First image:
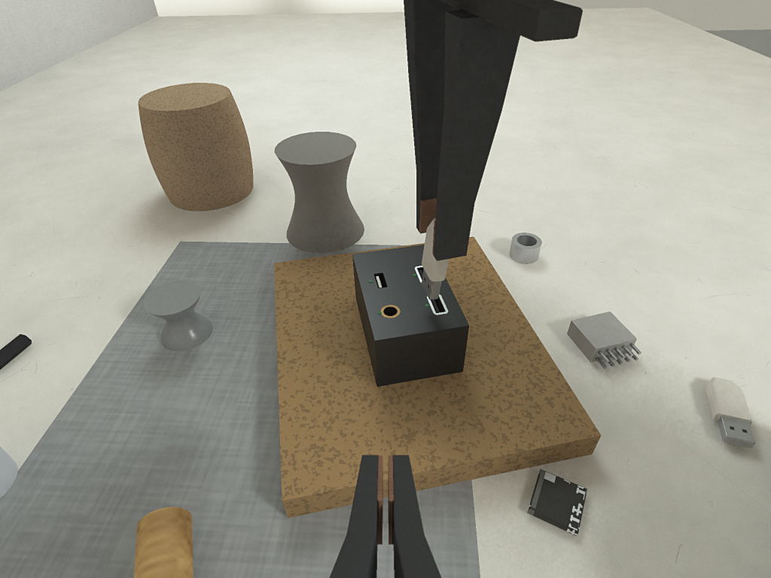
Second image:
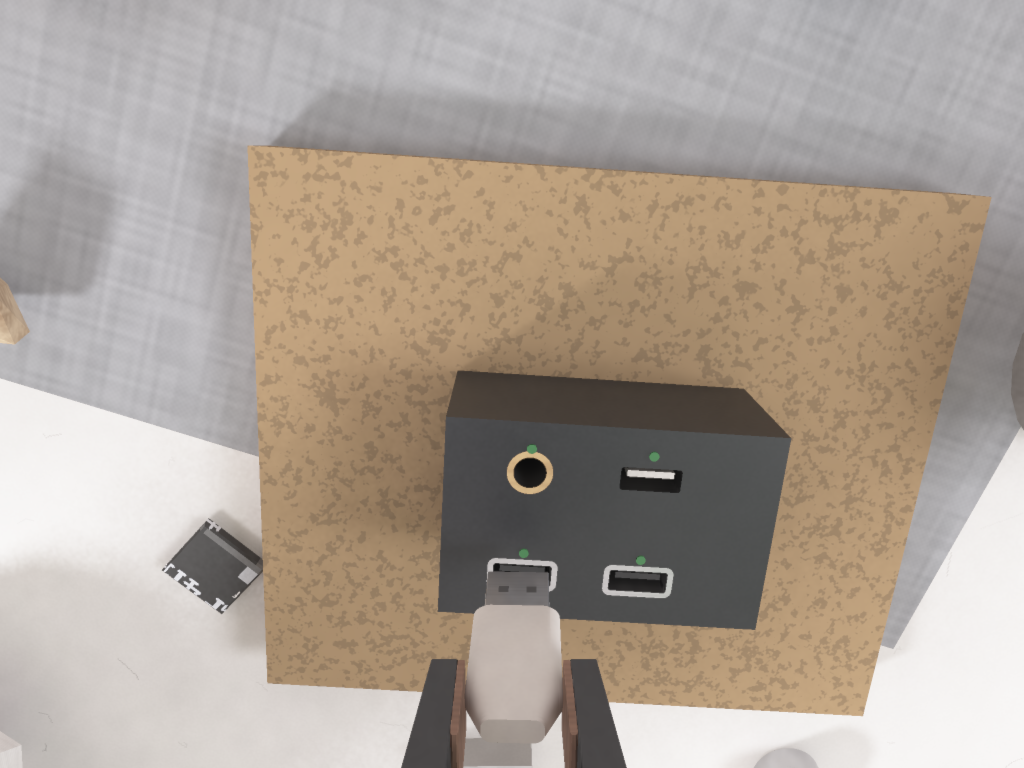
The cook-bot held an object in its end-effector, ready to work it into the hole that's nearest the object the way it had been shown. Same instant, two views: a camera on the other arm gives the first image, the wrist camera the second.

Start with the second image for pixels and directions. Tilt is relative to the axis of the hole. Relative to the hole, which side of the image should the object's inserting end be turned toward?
Left

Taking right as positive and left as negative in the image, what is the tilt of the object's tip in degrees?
2°

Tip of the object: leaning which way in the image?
Right

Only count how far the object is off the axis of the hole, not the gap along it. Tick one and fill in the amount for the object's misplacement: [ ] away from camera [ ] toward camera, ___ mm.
Toward camera, 5 mm

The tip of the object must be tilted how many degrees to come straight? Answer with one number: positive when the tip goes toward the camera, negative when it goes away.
-5°

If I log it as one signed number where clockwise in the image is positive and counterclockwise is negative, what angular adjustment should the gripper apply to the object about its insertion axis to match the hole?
4°

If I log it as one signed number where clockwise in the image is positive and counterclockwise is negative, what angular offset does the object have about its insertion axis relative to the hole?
-4°

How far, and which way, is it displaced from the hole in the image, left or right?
1 mm left

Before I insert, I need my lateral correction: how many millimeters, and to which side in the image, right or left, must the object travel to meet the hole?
1 mm, right

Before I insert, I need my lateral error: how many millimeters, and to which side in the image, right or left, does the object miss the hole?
1 mm, left
